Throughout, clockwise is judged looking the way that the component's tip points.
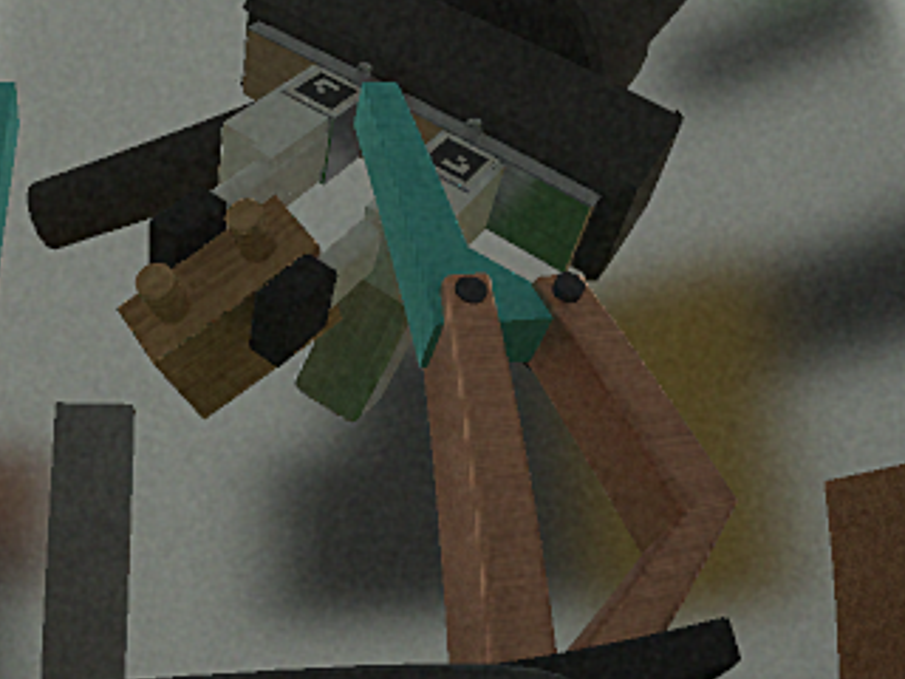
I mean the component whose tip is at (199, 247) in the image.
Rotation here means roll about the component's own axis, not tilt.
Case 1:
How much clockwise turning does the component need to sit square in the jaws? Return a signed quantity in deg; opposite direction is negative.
16
